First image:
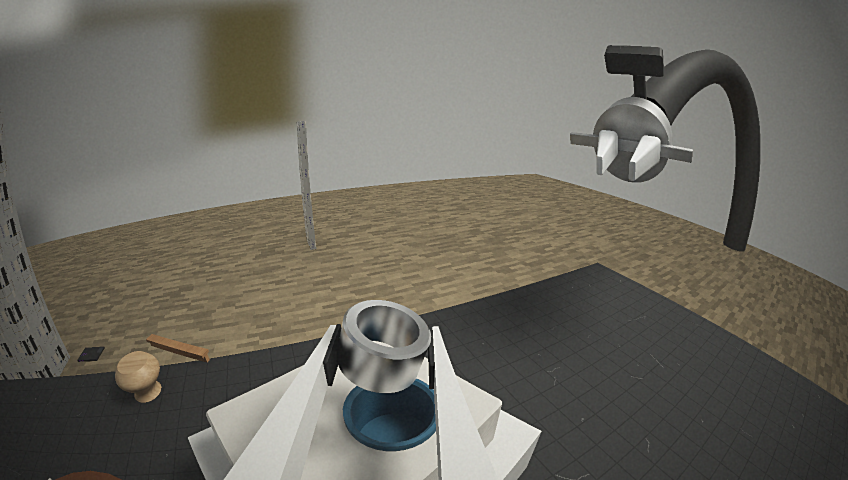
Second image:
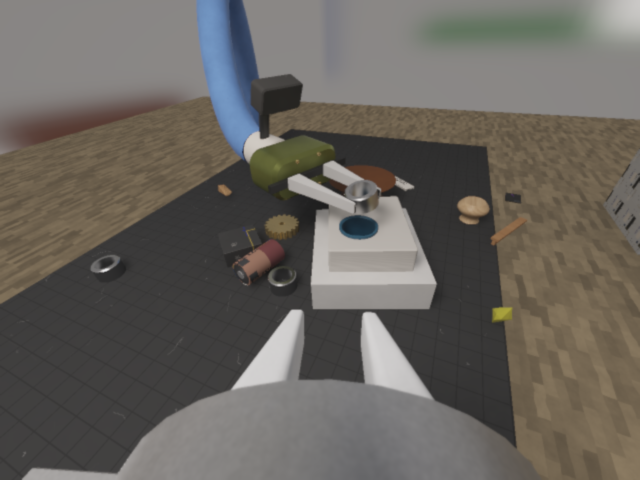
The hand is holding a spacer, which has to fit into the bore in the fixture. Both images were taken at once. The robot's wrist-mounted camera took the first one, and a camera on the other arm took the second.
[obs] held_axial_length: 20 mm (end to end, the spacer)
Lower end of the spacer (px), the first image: [377, 361]
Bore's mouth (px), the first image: [392, 407]
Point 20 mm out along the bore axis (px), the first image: [389, 376]
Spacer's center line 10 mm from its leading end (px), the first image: [383, 343]
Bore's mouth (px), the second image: [358, 225]
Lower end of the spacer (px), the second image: [363, 203]
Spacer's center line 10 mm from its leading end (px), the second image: [361, 196]
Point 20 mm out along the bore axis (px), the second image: [359, 210]
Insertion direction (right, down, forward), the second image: [0.04, 0.80, 0.60]
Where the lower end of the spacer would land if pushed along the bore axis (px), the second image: [361, 224]
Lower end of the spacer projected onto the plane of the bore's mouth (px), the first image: [382, 405]
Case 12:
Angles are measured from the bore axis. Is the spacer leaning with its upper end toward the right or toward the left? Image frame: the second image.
Its upper end is leaning toward the left.
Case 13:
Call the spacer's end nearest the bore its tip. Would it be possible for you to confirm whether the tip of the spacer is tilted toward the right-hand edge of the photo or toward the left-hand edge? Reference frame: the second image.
It is tilted toward the right-hand edge.
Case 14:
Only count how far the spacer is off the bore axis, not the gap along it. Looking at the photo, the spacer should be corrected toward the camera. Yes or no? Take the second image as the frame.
Yes
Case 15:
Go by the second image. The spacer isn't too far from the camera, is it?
Yes, it is.
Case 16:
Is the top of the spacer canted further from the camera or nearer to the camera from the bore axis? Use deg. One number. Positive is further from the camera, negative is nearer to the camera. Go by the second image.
-11
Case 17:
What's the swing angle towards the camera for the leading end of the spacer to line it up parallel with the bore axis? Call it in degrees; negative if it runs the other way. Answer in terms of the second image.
11
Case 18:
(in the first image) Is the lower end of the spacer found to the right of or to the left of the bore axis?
Left
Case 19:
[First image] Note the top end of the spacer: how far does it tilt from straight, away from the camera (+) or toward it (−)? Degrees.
-5°
